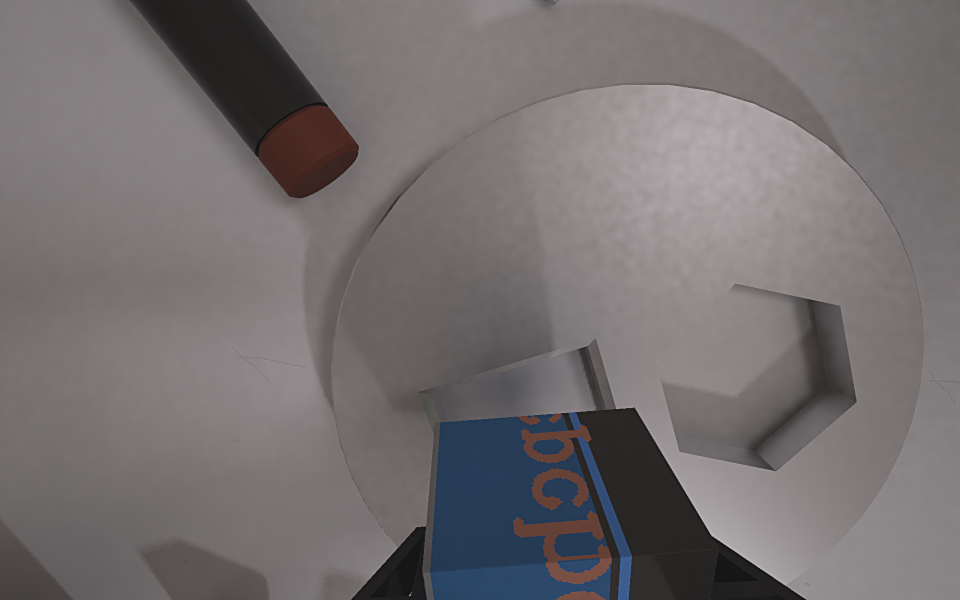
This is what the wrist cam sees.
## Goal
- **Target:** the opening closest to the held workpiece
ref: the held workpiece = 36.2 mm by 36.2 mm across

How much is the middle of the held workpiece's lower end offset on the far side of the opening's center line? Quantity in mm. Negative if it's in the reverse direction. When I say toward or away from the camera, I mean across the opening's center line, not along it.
-0.8
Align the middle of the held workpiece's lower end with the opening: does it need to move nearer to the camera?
no
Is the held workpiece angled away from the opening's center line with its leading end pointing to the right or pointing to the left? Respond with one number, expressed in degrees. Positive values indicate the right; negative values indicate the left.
-1
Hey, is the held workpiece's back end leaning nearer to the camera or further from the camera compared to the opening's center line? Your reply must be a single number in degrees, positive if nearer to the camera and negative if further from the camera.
-10
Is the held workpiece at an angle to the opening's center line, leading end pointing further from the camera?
no
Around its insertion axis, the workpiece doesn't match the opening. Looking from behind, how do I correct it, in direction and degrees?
Counter-clockwise by 14°
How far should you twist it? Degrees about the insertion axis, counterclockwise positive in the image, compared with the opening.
+14
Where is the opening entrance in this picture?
(532, 446)
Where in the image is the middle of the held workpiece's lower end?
(536, 492)
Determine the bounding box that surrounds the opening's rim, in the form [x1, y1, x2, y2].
[429, 348, 631, 534]
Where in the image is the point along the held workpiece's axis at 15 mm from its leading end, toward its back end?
(550, 560)
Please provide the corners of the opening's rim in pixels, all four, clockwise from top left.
(429, 397), (589, 348), (631, 493), (480, 534)
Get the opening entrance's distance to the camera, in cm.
11.5 cm
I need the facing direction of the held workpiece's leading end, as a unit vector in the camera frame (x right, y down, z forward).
[-0.04, -0.36, 0.93]
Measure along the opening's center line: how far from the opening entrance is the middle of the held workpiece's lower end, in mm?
18.5 mm
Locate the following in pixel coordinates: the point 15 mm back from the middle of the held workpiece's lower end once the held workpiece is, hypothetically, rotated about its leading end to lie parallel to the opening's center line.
(546, 549)
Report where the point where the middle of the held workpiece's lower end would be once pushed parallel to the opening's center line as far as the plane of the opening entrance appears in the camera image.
(528, 443)
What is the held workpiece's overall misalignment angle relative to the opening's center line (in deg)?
10
